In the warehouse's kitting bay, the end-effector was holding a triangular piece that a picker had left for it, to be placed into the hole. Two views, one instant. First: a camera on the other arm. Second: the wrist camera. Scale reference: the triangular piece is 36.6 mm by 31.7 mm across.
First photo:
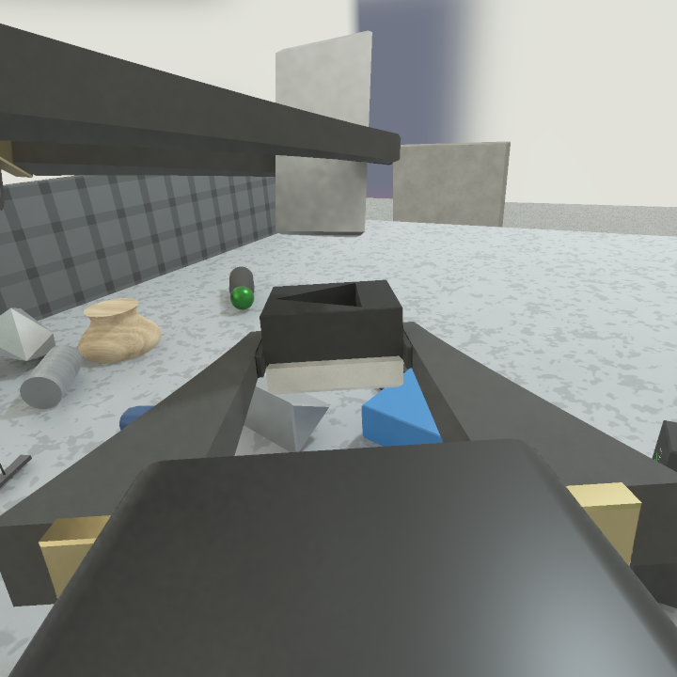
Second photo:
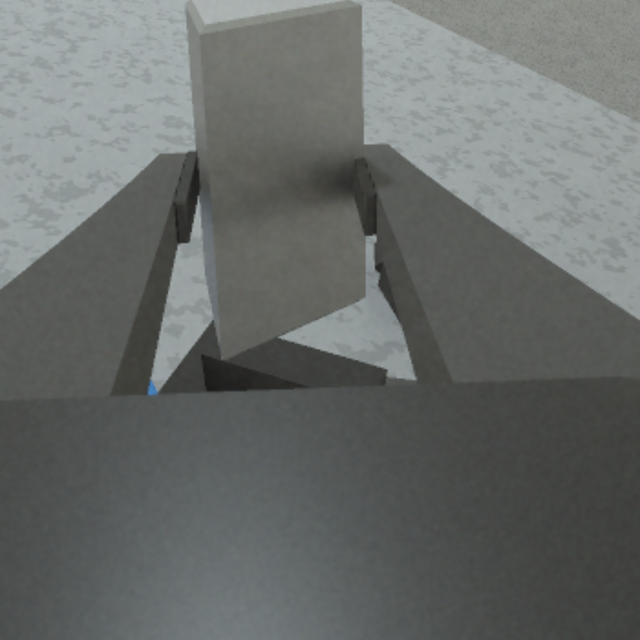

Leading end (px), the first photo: (332, 236)
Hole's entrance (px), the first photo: (330, 295)
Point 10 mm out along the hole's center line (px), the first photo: (328, 269)
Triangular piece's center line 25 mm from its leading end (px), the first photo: (334, 165)
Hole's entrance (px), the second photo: (259, 407)
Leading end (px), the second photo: (264, 313)
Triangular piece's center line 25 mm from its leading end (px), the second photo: (258, 197)
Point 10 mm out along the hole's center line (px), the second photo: (262, 369)
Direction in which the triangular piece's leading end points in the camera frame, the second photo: [0.05, 0.95, 0.30]
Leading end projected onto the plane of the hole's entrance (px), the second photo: (258, 399)
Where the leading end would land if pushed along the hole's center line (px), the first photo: (335, 294)
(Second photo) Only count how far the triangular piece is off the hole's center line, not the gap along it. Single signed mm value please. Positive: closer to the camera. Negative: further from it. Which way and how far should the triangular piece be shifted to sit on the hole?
2.4
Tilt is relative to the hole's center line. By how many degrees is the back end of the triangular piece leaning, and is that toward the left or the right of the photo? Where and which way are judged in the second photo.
6.4°, toward the left.
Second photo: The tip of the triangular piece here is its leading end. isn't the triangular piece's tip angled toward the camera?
yes
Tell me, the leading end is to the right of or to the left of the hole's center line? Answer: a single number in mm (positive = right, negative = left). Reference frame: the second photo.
-0.3
